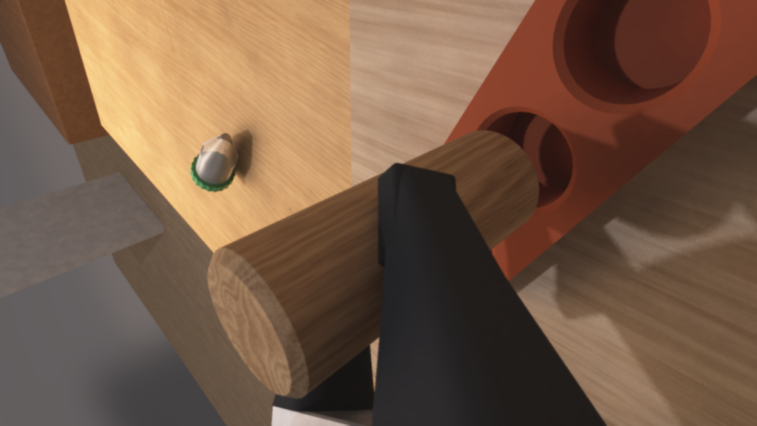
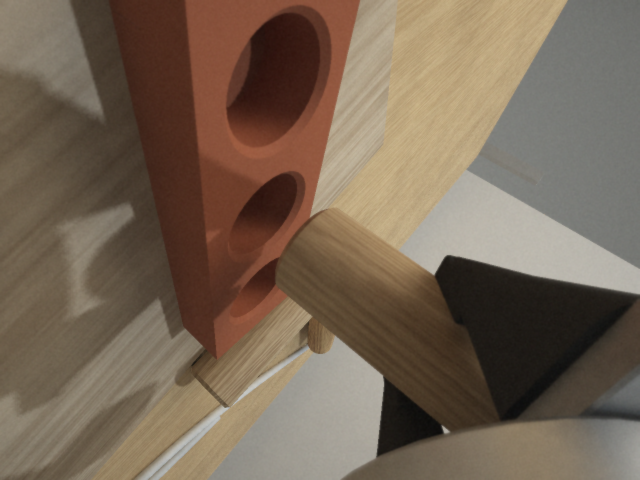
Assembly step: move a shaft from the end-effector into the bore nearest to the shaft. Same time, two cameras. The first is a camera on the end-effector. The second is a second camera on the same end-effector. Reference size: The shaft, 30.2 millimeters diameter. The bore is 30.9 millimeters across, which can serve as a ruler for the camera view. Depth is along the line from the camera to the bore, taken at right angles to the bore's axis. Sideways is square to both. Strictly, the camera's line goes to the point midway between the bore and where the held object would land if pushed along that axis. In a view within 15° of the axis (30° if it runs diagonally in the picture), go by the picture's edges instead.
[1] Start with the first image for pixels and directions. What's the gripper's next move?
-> It's lined up and straight, so push it straight in.
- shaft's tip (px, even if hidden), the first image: [491, 180]
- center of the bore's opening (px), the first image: [519, 163]
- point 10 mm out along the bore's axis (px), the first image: [501, 174]
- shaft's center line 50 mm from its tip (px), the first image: [367, 256]
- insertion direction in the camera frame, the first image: [0.71, -0.38, 0.60]
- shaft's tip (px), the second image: [305, 245]
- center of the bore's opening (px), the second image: [269, 218]
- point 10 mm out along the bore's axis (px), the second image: [292, 236]
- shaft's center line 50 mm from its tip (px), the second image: [447, 353]
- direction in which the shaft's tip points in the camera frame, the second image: [-0.76, -0.57, 0.30]
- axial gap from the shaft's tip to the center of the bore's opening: 15 mm
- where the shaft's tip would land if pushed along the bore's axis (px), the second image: [269, 218]
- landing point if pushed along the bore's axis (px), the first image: [518, 164]
